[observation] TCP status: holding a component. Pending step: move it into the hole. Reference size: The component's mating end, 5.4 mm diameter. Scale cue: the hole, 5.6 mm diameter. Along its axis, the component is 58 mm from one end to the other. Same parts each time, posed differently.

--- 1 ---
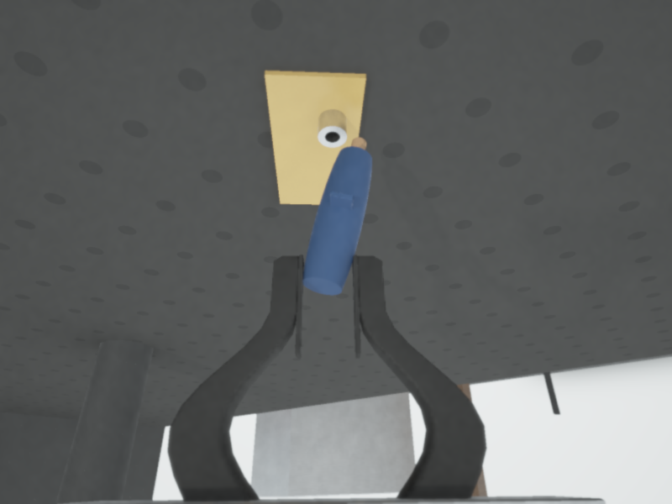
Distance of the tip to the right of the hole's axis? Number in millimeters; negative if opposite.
9.7
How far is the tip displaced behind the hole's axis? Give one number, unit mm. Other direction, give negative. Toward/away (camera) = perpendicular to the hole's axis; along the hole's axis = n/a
1.3
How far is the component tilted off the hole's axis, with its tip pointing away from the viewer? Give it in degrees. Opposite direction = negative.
-1

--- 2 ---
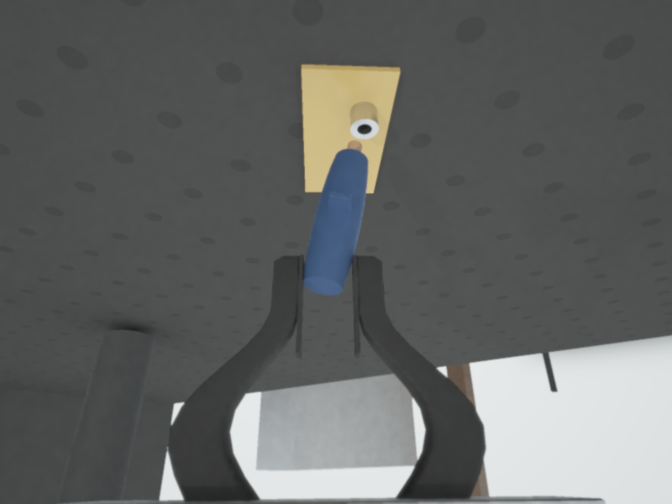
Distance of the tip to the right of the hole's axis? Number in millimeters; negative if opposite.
-3.7
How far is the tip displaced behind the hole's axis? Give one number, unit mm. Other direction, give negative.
0.8
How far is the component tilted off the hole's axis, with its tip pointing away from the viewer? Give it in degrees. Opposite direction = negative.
4

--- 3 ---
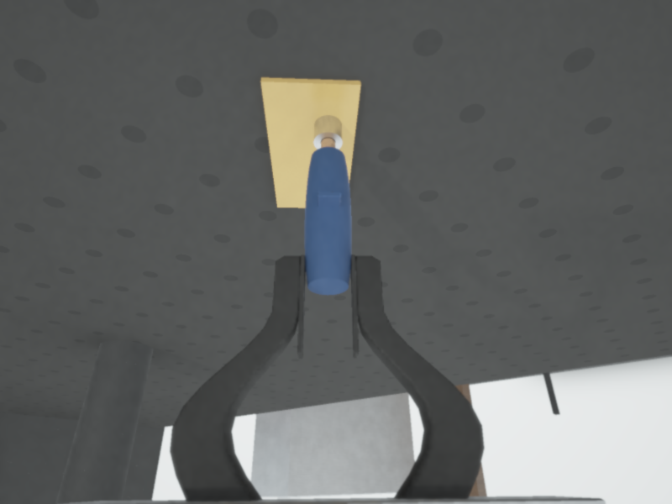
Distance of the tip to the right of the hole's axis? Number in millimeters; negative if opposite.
0.0
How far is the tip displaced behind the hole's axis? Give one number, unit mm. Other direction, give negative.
0.0
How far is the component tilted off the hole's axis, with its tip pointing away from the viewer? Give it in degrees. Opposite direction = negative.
0

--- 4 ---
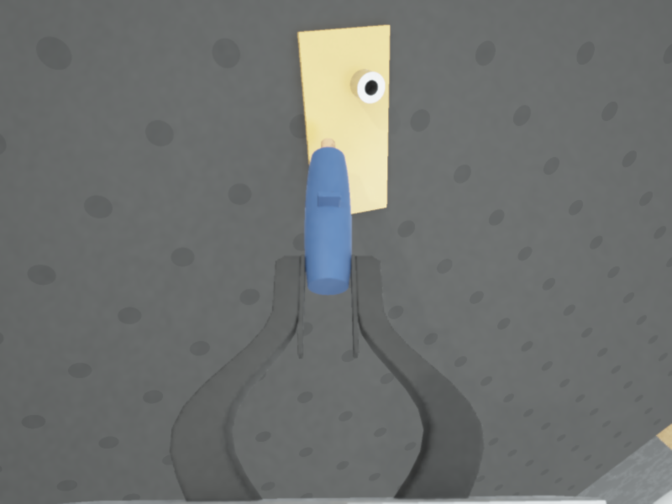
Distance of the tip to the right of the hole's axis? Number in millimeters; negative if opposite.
-17.3
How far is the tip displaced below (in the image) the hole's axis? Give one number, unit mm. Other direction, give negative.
17.8
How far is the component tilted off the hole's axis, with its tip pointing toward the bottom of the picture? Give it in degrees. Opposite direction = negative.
-30

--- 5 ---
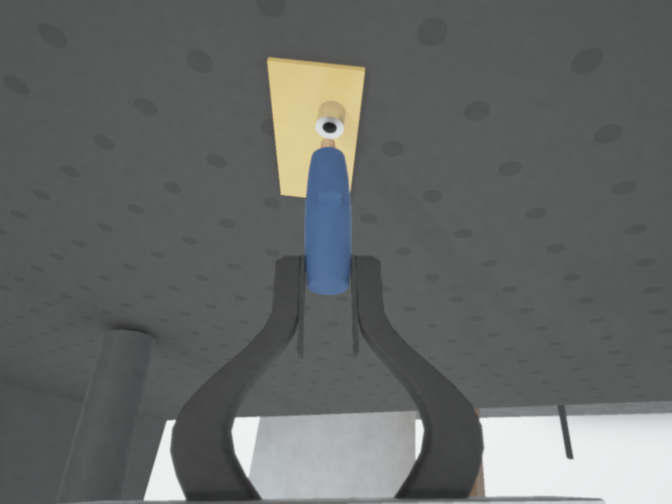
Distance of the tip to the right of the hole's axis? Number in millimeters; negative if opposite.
0.3
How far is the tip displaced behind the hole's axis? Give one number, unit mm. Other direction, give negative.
1.9
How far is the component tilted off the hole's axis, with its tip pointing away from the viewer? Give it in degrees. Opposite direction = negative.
-1

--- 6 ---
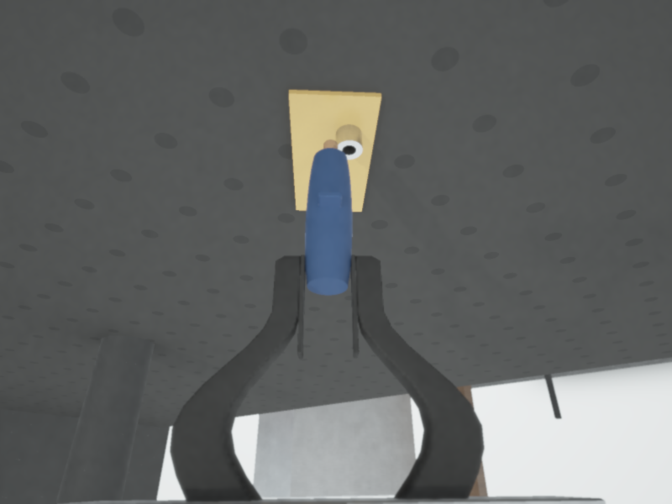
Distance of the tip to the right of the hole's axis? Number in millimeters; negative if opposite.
-7.0
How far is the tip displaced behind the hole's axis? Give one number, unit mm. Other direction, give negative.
-8.5
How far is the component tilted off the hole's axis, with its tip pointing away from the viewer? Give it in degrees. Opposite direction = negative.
1

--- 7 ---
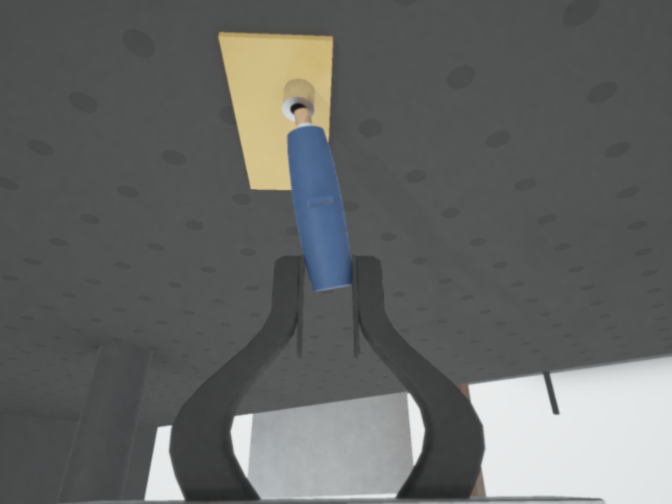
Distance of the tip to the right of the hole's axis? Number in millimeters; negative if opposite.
1.2
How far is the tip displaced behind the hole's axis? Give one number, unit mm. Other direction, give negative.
-0.1
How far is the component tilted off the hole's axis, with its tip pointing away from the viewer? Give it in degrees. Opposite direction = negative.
-21

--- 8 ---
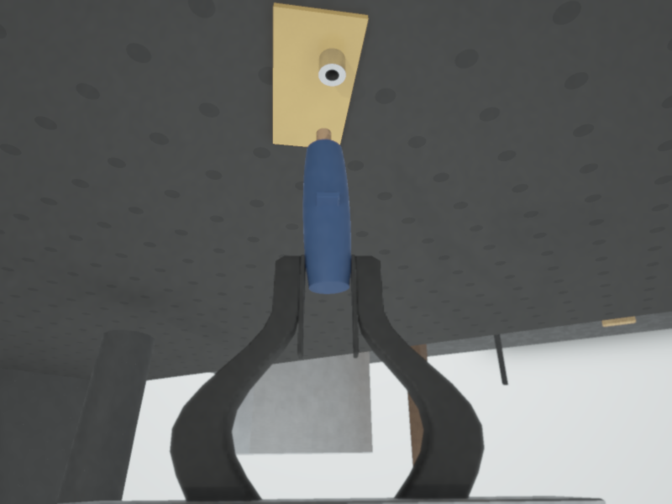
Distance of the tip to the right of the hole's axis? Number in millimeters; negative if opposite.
-3.0
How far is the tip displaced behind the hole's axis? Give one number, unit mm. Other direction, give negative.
-0.4
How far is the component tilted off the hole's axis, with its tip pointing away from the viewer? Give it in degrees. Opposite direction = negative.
-3
